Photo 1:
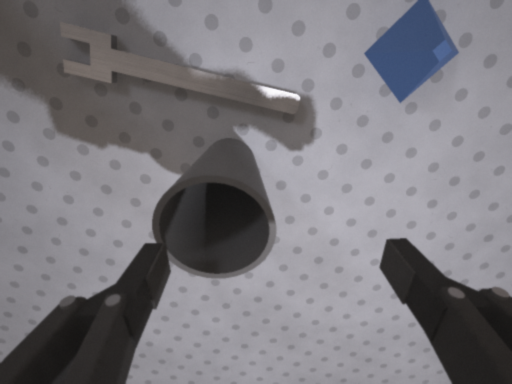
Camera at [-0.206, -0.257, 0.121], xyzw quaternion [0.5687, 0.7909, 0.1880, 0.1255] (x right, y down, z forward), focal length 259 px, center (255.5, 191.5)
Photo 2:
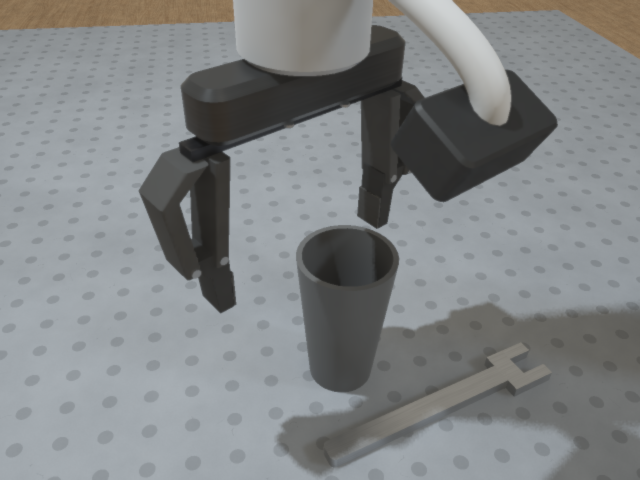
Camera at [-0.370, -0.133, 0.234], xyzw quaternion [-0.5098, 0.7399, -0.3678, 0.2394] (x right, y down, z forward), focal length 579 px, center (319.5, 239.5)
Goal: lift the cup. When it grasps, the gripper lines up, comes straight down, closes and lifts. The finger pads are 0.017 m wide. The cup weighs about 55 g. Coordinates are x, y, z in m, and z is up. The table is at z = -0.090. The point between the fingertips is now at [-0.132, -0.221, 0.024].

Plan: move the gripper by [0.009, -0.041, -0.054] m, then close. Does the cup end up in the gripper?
Yes.

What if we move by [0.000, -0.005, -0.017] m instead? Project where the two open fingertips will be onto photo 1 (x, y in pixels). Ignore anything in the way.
[167, 233] and [359, 230]

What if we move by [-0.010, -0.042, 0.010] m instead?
[61, 229] and [316, 224]
